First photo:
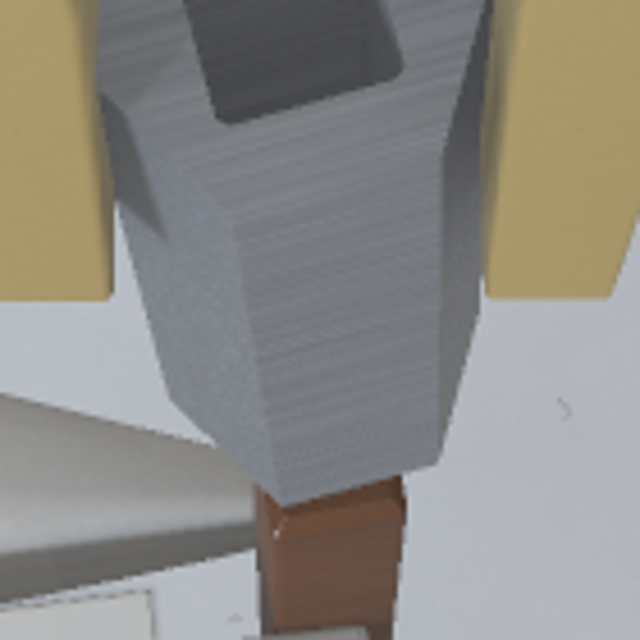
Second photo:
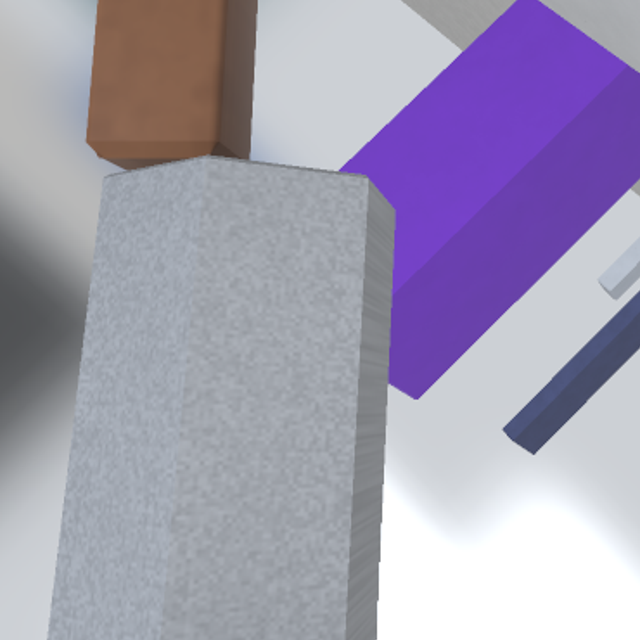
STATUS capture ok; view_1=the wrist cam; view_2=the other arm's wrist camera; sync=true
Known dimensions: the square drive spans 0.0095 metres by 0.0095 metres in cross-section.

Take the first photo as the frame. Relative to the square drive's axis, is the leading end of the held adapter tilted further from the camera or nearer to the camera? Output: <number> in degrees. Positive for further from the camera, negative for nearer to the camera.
1.7
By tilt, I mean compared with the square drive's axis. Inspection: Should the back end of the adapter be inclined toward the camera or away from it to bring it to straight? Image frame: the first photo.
The back end should be inclined 1.7° away from the camera.
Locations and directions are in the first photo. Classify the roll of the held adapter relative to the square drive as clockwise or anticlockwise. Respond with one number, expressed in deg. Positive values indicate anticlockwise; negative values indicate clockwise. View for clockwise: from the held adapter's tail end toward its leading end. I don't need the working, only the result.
4.1
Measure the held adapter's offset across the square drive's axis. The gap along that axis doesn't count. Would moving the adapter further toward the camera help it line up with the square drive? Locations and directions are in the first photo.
Yes
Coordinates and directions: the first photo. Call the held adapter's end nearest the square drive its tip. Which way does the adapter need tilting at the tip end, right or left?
Left
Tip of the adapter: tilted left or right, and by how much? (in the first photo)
Right by 2.7°
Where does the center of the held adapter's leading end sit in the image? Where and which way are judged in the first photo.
(324, 357)
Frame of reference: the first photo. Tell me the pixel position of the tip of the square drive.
(328, 456)
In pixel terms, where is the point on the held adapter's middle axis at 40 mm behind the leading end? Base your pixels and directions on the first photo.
(295, 87)
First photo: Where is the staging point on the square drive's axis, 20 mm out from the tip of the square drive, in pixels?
(332, 341)
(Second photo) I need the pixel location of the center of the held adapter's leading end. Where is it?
(259, 191)
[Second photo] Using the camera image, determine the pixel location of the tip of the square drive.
(171, 168)
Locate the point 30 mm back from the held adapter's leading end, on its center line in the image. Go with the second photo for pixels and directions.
(224, 623)
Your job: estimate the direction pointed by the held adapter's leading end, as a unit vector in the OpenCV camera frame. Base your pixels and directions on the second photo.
[0.02, -0.97, 0.24]
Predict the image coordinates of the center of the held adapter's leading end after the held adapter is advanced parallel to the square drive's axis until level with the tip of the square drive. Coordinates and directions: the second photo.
(260, 170)
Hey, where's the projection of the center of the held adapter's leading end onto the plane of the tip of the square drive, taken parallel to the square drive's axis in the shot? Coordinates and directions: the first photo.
(323, 366)
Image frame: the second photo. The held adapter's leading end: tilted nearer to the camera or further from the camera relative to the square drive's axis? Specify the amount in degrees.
further, 2.5°
